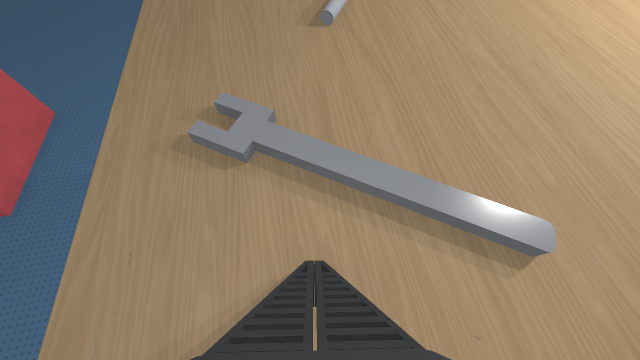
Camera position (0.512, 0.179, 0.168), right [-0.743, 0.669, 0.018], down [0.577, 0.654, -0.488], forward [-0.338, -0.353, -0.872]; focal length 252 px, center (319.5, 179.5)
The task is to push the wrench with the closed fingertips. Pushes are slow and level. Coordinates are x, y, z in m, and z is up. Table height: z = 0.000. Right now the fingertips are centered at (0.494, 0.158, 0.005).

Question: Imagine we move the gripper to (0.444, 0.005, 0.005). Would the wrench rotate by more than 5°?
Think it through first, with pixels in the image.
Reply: The push goes from (314, 270) to (243, 98).
In the image, it goes mostly up.
The center of mass is at (341, 165).
The push's line passes left of the center of mass.
Pushing up, left of the center of mass, turns it clockwise.
Answer: Yes

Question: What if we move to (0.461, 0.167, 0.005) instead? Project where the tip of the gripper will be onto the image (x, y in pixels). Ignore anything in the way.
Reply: (360, 246)
